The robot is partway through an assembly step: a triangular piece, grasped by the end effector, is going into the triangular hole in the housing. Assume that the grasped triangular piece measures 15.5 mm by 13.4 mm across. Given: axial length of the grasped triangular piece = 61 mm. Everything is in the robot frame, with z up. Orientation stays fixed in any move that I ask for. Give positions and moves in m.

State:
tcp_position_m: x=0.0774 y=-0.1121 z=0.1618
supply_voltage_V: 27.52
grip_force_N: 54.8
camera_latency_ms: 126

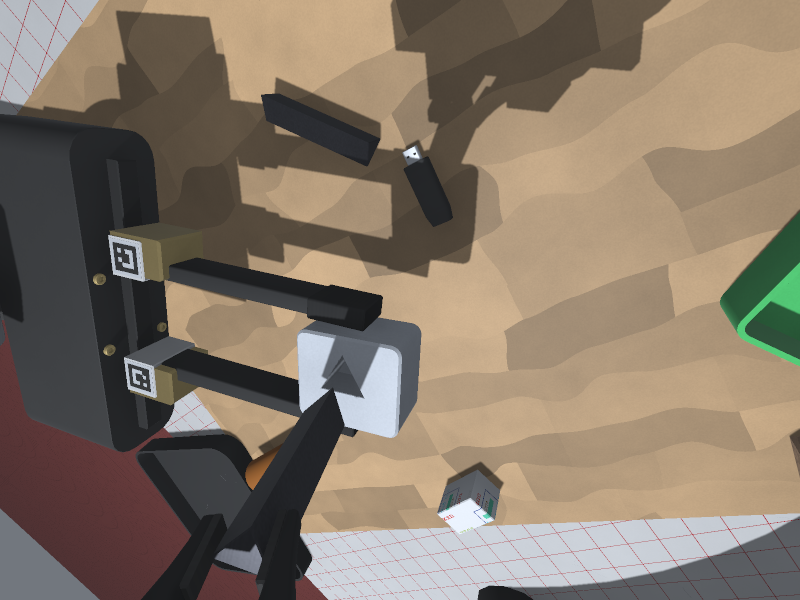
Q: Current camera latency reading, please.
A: 126 ms
